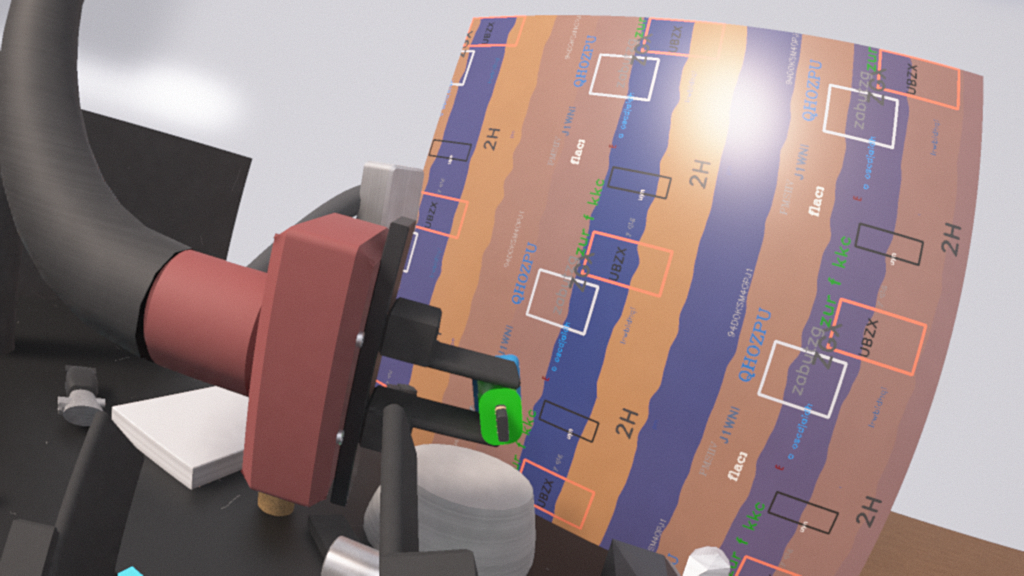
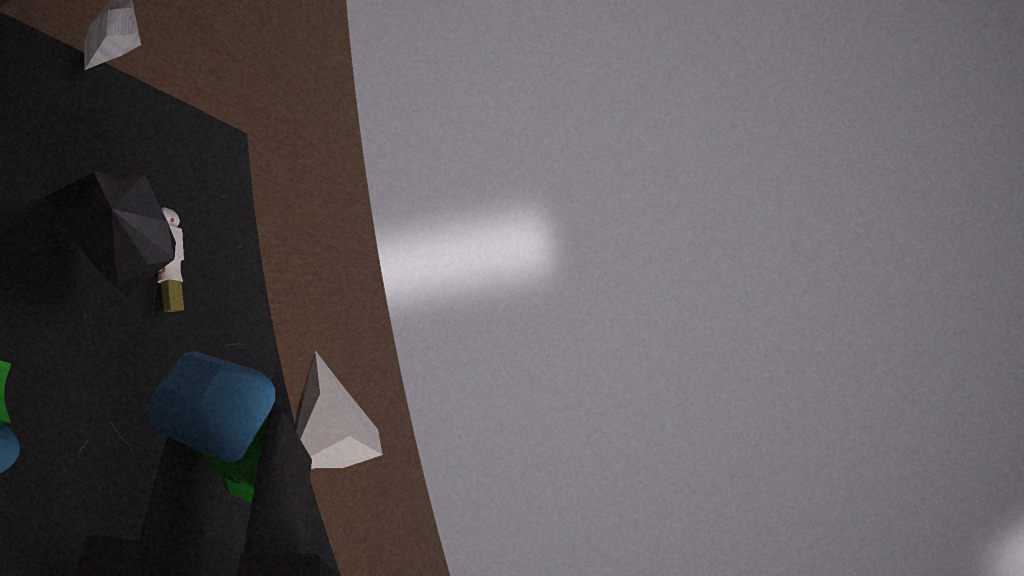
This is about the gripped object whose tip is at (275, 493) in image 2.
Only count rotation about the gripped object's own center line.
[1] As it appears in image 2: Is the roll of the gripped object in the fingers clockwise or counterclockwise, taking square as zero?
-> Clockwise
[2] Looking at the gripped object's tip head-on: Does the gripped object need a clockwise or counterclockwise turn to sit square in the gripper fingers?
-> Clockwise
